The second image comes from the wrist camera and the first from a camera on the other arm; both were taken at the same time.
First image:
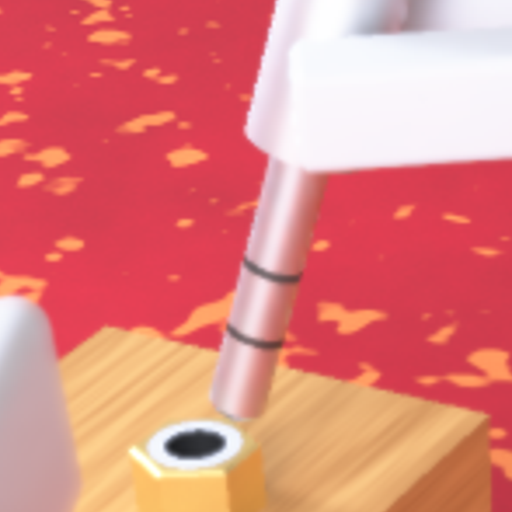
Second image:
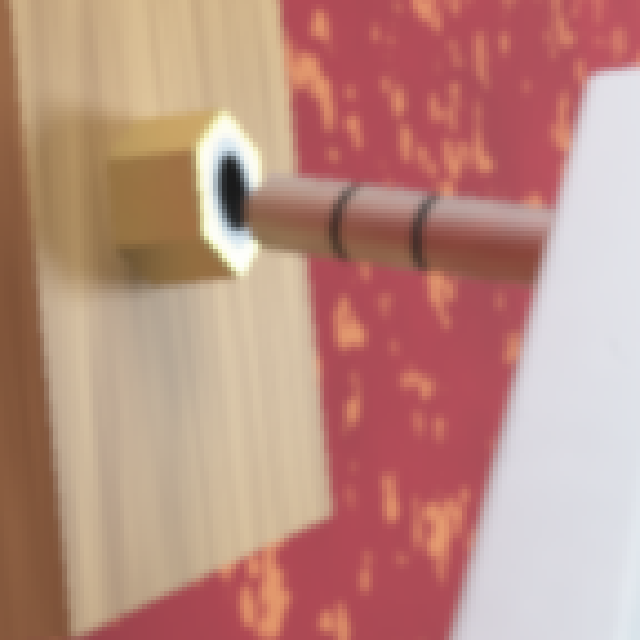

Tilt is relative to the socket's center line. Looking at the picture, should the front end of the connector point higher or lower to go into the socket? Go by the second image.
lower
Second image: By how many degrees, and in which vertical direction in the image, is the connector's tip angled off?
12° up
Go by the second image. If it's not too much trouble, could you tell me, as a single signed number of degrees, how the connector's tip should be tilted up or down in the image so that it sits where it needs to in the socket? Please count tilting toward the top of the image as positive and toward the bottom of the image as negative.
-12°
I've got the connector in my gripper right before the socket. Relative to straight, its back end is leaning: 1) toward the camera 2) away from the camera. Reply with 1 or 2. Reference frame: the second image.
1
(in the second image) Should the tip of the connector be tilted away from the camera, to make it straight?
No
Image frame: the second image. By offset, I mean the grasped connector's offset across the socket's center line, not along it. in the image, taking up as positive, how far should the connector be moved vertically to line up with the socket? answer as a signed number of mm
+1.8 mm
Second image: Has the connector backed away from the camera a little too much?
No
